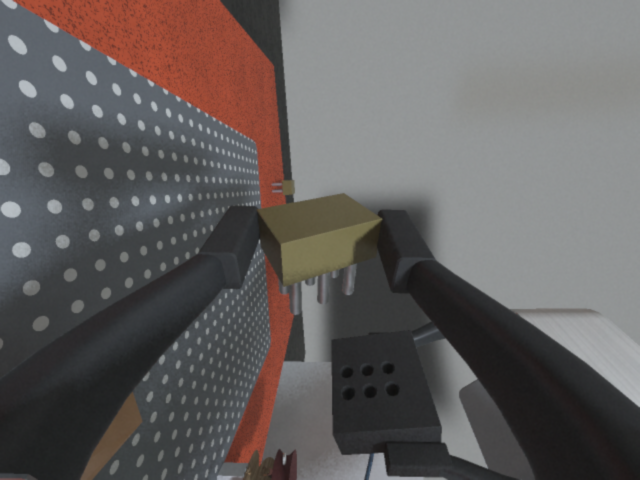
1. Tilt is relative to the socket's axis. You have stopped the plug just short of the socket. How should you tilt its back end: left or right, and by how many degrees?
Left, 14°
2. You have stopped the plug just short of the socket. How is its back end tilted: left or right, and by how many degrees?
Right, 14°
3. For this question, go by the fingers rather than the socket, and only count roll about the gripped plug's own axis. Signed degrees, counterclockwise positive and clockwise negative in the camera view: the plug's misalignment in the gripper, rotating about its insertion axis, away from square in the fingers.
28°
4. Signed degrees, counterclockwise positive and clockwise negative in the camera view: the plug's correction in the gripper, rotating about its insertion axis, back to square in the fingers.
-28°
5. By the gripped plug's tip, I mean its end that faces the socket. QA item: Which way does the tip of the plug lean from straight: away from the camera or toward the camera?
The tip leans 3° away from the camera.
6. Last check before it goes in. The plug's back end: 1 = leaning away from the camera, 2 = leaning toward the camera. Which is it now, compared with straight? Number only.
2
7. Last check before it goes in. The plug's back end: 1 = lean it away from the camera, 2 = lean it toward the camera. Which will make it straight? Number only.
1
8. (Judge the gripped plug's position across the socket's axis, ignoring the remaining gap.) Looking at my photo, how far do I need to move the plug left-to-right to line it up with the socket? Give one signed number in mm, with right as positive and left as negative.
+13 mm
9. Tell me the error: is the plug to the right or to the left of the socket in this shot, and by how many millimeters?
To the left, 13 millimeters
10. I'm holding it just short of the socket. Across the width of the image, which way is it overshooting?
To the left.
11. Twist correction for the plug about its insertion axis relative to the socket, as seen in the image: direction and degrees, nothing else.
clockwise 29°
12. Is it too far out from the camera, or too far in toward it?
Too far out from the camera, 2 mm.
